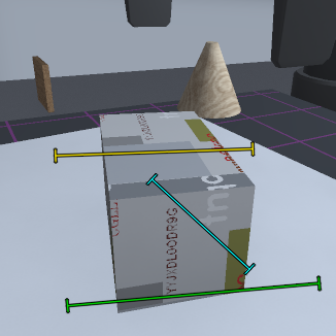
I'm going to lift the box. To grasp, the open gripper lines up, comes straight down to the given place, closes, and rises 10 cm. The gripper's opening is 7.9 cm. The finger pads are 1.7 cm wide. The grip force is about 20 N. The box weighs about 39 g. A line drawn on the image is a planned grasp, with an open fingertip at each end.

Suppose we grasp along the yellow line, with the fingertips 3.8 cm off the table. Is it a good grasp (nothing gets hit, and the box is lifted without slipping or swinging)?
Yes
